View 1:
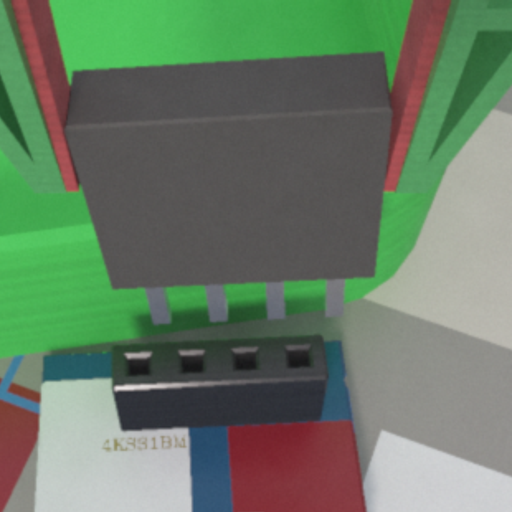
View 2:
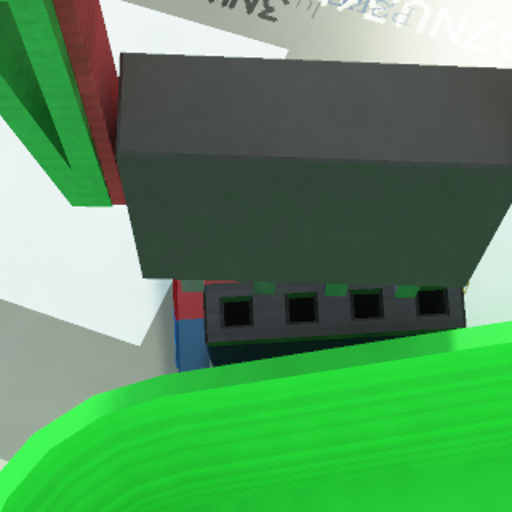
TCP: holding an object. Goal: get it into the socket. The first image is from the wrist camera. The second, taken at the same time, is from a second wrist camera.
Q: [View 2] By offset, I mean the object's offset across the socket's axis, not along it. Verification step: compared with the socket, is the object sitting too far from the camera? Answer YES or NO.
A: NO
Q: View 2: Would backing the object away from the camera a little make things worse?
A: No
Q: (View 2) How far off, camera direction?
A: 1.1 mm too close to the camera.
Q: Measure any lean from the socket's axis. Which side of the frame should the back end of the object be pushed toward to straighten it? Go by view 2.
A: Left
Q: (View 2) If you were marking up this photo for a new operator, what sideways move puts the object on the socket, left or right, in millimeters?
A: Right, 4.1 mm
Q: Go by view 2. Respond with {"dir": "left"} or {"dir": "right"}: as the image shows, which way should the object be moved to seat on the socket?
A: {"dir": "right"}
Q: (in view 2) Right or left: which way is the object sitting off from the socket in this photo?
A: left
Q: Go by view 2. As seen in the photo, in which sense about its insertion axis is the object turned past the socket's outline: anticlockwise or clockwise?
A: clockwise
